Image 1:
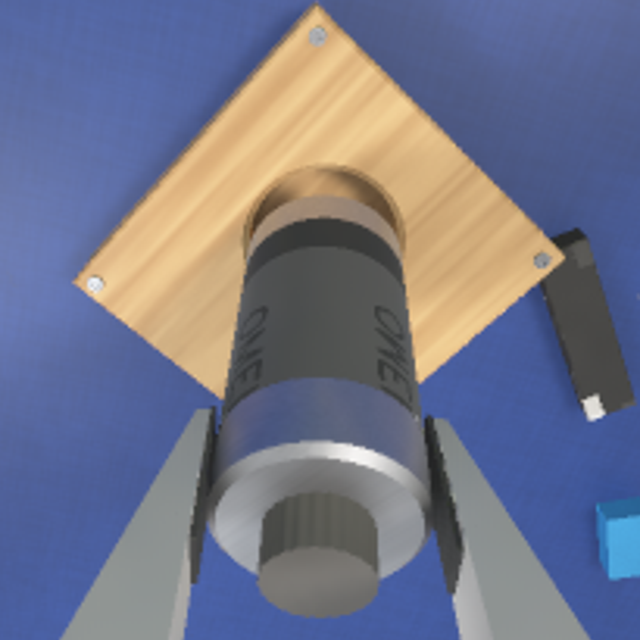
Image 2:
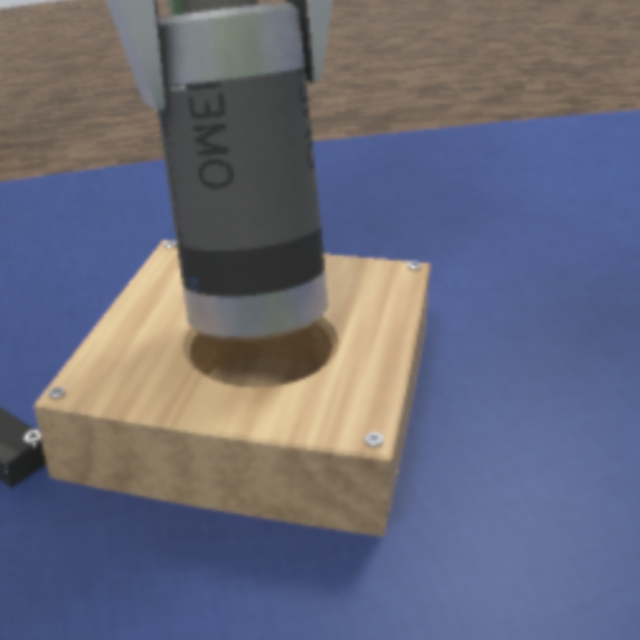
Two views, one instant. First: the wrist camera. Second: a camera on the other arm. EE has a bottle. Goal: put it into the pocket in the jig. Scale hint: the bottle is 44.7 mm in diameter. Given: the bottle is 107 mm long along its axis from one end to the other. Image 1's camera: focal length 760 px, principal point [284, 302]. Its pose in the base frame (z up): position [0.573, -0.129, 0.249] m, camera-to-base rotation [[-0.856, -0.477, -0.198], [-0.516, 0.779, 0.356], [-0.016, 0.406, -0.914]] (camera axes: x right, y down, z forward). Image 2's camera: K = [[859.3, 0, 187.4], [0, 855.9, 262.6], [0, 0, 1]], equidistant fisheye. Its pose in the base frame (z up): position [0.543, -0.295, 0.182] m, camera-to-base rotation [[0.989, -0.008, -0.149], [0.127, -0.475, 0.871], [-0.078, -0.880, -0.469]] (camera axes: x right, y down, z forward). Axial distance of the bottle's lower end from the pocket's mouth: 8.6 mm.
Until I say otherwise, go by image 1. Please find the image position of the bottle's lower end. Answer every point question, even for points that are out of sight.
[324, 258]
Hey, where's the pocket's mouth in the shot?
[323, 244]
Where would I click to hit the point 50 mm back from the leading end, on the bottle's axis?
[322, 373]
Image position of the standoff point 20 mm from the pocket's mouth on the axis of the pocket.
[326, 268]
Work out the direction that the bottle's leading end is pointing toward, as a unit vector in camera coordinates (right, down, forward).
[0.05, -0.60, 0.80]
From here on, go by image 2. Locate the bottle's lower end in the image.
[258, 316]
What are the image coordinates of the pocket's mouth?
[260, 341]
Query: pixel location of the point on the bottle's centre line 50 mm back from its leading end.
[239, 160]
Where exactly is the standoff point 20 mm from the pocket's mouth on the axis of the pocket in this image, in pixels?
[258, 287]
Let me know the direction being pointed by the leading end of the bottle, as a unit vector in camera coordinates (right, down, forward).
[0.13, 0.96, 0.26]
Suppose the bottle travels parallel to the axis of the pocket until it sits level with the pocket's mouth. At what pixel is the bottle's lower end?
[259, 339]
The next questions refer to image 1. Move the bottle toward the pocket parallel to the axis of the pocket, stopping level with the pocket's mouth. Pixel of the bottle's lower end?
[323, 249]
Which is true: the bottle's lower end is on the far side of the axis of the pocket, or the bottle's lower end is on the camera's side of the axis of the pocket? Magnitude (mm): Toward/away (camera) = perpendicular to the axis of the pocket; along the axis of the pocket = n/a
Far side, 1.4 mm
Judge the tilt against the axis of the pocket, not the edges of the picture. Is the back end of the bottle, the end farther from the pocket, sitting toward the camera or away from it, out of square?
Away from it
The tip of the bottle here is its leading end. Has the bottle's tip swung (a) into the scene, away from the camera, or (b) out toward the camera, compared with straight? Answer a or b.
b
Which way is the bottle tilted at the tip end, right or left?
Right
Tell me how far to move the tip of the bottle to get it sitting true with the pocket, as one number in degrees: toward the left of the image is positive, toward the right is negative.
3°
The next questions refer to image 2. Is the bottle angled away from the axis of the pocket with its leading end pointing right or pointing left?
Right
